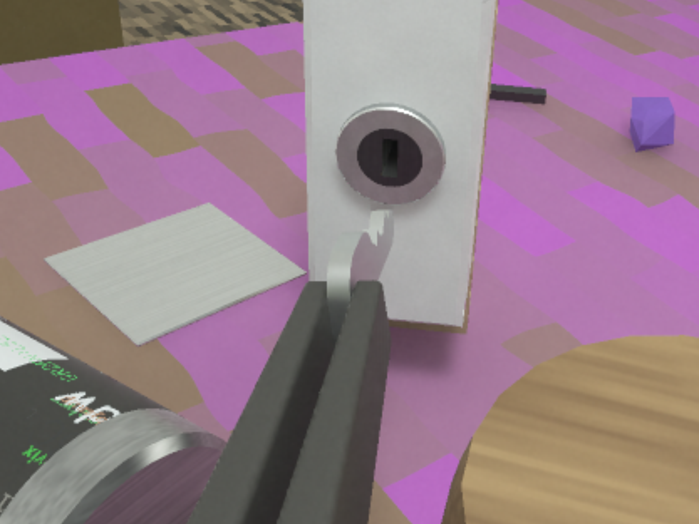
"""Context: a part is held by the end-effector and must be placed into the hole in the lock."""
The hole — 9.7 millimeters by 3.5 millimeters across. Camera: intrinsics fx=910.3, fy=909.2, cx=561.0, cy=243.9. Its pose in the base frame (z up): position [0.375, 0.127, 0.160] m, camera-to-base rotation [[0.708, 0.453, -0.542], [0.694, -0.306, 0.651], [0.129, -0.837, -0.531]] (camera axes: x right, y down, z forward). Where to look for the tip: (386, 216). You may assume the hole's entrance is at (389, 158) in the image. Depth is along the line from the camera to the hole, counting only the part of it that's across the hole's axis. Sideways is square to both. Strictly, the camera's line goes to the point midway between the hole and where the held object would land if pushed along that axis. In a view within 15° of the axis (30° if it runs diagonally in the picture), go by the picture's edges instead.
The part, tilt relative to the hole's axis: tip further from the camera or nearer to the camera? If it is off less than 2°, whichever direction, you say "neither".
Further
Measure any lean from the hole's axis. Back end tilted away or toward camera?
toward
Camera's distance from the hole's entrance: 21.1 cm
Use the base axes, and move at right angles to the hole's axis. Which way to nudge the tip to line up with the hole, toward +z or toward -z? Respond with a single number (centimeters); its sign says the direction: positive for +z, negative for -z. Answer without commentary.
0.01
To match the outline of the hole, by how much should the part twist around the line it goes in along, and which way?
Clockwise, 8°.
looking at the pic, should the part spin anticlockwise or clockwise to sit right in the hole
clockwise
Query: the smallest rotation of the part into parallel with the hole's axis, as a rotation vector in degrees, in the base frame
[5, 5, 2]
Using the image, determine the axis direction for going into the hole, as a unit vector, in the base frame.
[-0.70, 0.71, 0.00]
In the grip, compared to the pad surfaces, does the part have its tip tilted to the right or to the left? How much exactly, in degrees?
1° right
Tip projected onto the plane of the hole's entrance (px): (404, 160)
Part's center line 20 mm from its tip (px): (367, 260)
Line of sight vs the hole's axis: 29°
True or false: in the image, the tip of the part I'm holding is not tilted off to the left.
True
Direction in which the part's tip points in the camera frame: [0.01, -0.44, 0.90]
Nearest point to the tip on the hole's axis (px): (371, 214)
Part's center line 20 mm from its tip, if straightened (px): (370, 271)
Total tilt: 7°
